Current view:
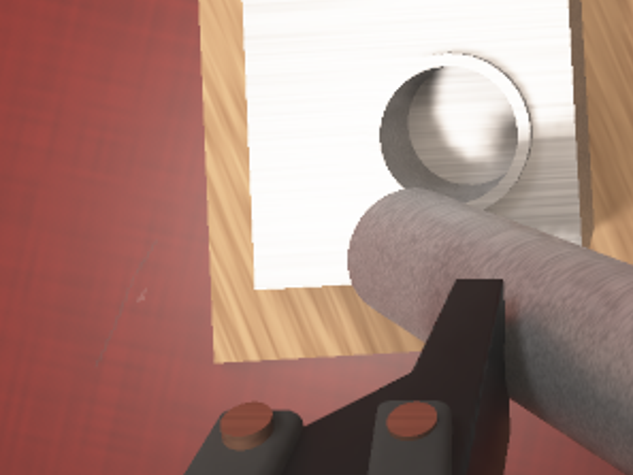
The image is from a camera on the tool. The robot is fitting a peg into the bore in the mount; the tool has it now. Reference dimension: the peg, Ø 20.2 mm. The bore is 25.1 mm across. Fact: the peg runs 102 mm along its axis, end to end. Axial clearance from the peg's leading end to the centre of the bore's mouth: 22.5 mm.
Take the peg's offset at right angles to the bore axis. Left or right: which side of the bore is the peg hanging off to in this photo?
left
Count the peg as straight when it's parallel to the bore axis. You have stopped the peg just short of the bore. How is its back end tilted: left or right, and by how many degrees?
Right, 34°
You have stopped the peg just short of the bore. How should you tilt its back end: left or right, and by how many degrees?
Left, 34°
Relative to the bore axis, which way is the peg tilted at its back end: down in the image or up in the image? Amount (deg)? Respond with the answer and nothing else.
down, 1°
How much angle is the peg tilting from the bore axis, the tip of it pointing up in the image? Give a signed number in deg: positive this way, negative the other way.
1
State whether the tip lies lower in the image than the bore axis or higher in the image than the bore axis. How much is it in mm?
lower, 16.1 mm
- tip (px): (408, 251)
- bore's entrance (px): (448, 135)
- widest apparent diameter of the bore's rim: 139 px
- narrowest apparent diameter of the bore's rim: 137 px
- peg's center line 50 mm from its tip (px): (565, 329)
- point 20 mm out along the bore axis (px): (426, 148)
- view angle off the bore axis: 12°
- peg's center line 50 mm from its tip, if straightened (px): (314, 342)
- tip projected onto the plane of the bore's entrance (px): (435, 224)
